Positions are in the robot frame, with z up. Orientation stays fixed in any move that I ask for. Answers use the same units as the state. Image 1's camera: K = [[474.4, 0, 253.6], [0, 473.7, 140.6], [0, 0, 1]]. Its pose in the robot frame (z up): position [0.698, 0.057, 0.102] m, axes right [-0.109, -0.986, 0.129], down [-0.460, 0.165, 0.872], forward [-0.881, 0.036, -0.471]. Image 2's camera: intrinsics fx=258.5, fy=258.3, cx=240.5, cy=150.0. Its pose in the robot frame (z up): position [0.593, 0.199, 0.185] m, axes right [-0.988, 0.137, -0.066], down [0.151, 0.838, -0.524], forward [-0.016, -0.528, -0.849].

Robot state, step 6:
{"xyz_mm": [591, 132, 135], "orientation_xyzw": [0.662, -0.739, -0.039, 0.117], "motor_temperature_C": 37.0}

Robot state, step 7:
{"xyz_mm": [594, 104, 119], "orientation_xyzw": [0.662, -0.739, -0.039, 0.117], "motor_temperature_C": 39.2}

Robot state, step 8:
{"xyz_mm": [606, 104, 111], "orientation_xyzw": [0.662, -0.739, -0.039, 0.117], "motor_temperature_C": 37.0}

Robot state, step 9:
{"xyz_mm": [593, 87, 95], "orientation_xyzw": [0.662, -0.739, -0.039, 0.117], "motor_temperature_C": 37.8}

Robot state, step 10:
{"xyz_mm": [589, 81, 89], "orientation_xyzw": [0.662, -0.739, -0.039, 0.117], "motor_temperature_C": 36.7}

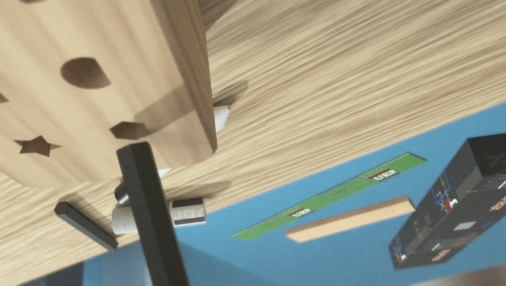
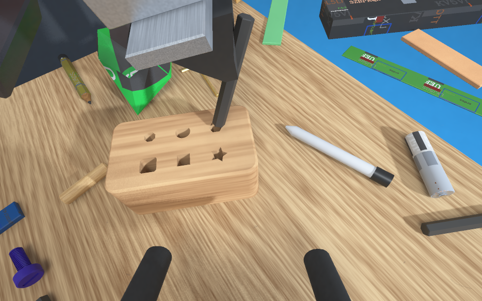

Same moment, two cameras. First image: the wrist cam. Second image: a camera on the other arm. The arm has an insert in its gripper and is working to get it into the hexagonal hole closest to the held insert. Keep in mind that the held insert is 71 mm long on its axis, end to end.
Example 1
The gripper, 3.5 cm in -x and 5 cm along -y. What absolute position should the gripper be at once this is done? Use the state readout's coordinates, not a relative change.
[554, 31, 89]

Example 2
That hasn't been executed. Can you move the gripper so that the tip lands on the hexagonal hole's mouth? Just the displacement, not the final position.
[2, 0, -3]

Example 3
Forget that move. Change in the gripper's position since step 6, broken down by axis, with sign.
[-2, -51, -46]
